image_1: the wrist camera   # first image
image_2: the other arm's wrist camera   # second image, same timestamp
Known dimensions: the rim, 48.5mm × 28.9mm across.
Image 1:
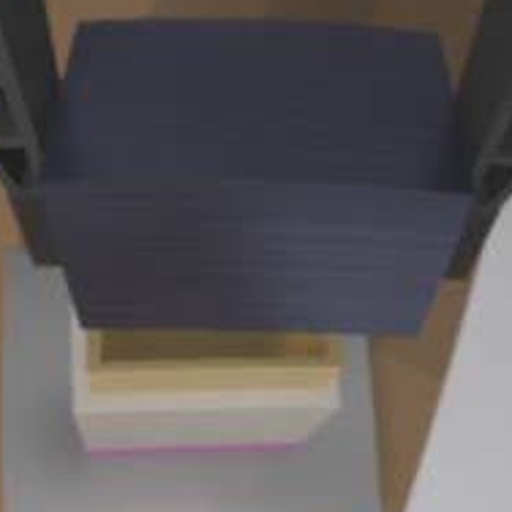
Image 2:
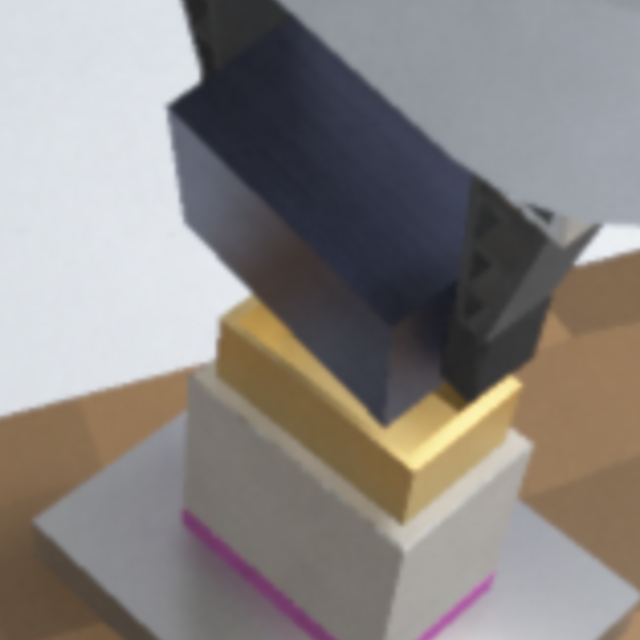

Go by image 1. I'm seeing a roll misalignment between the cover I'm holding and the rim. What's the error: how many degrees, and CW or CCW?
5° CW
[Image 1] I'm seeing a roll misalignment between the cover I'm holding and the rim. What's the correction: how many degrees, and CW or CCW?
5° CCW
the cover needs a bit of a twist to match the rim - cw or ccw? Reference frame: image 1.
ccw
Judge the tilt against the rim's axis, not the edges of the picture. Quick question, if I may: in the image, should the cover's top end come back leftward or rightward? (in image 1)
It should come back 10° rightward.
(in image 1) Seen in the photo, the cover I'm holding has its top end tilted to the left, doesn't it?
Yes
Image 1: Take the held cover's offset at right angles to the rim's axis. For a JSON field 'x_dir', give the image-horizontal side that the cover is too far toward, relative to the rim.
right
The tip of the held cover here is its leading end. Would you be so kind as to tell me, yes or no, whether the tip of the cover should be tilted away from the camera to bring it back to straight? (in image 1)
Yes
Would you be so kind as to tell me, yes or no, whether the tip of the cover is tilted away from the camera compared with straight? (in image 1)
No
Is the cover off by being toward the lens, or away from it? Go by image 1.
Away from the lens, 2.6 mm.
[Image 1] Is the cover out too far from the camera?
Yes
